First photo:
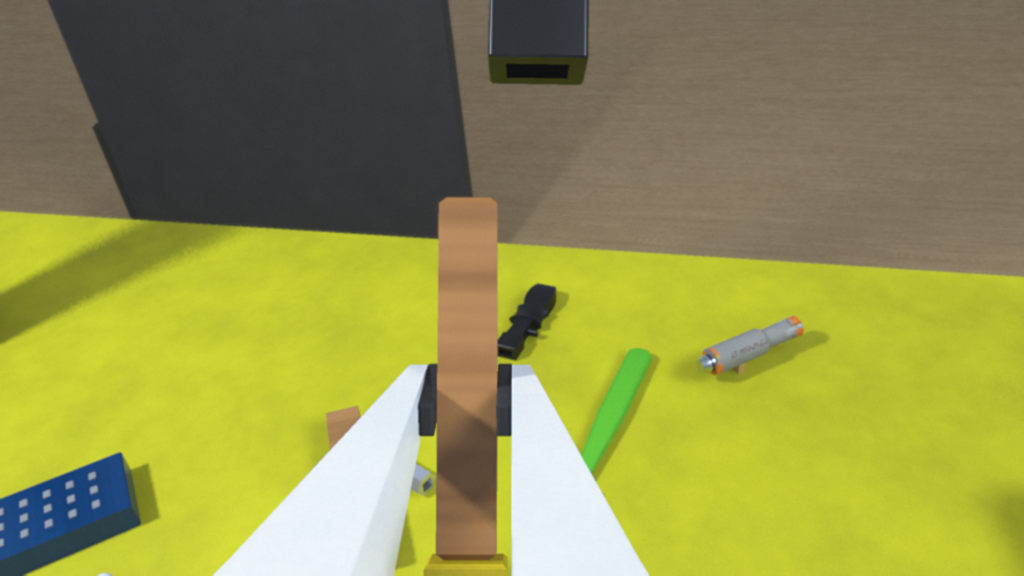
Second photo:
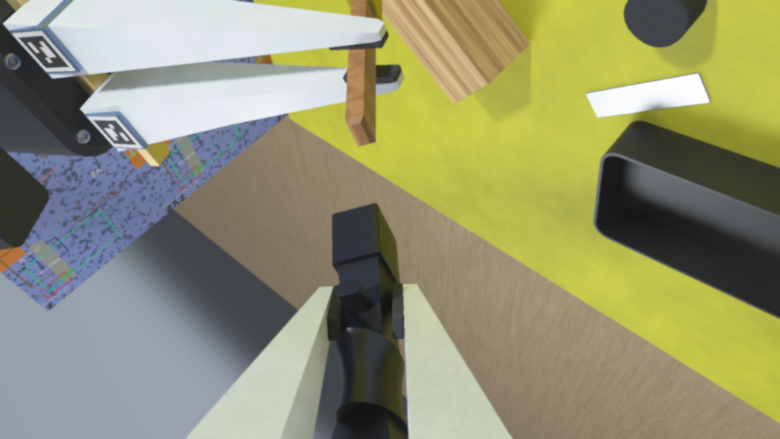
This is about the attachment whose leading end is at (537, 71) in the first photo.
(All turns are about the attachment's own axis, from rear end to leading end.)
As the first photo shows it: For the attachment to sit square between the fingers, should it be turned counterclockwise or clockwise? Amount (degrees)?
16° counterclockwise
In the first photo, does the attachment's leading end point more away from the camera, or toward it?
Toward
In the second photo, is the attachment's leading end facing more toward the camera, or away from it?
Away
